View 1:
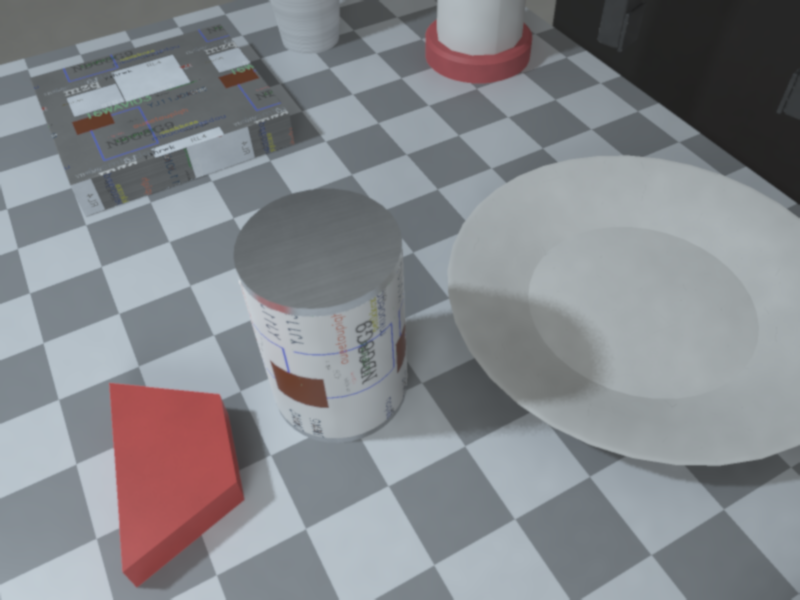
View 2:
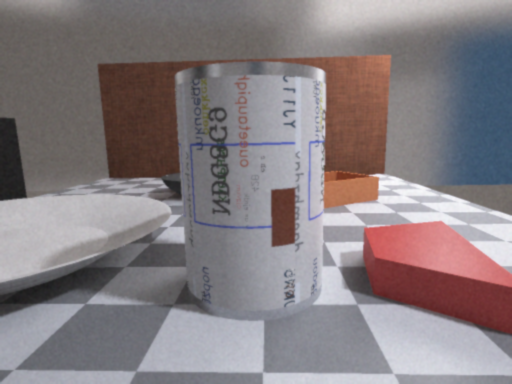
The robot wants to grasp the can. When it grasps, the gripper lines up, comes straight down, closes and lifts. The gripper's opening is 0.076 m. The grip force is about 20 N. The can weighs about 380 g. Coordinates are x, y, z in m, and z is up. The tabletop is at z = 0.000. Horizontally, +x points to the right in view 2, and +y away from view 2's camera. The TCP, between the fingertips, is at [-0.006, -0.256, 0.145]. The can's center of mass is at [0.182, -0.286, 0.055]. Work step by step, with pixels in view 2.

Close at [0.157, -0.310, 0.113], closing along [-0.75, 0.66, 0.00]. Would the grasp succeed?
Open fingertips: [144, 75] and [258, 44]
Their height above the table: 0.113 m
Way in: clear.
Between the pads: nothing. They close 0.003 m short of it.
Answer: No
